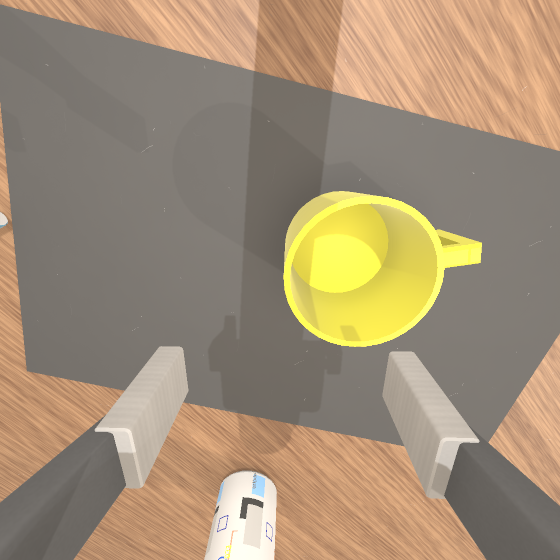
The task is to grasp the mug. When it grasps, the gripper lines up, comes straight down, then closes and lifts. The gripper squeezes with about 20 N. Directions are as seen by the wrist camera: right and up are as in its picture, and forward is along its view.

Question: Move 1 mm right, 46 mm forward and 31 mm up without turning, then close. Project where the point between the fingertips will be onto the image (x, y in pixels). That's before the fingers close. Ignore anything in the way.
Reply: (284, 286)

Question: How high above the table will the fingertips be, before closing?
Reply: 85 mm

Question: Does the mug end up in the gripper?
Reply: No
